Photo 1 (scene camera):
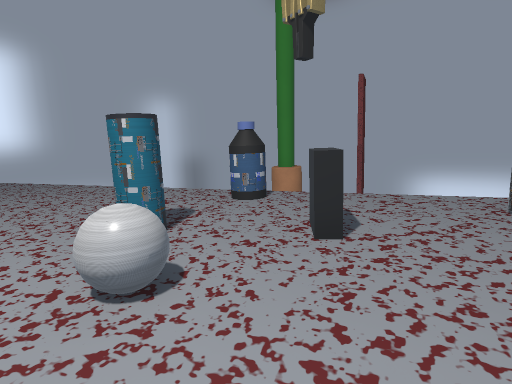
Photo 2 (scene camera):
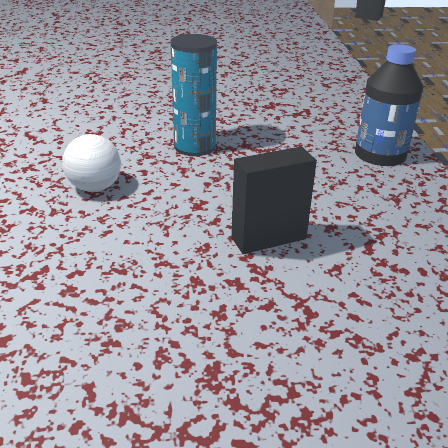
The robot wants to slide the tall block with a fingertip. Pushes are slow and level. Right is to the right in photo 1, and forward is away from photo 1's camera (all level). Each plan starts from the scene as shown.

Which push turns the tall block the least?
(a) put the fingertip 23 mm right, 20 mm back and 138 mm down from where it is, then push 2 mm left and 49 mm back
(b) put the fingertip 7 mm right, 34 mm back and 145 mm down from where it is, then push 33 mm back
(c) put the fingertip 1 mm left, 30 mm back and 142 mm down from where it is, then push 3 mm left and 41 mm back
(b)

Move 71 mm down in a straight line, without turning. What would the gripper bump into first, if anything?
Nothing
